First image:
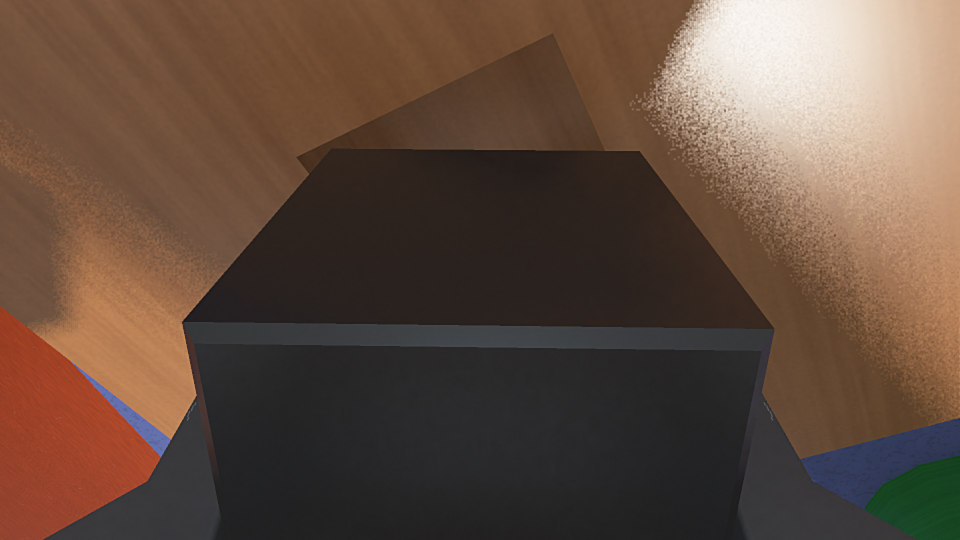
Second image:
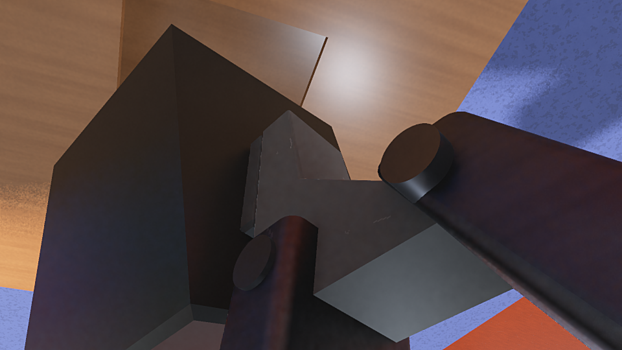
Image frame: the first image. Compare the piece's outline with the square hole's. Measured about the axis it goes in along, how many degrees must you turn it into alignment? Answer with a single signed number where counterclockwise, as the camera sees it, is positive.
+27 degrees

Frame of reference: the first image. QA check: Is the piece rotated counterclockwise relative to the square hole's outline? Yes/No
No

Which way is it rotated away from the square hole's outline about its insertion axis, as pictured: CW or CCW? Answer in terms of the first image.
CW

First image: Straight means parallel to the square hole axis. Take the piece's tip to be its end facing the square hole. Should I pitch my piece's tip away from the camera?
No.
